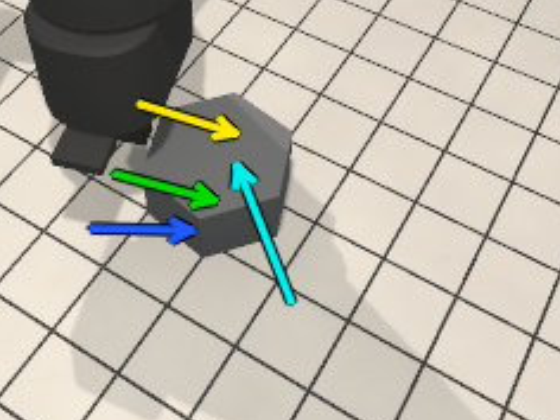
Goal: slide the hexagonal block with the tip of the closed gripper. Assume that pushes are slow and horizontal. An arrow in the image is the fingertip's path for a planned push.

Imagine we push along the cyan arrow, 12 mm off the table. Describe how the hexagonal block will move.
It slides, and turns counterclockwise by about 30° (seen from above).
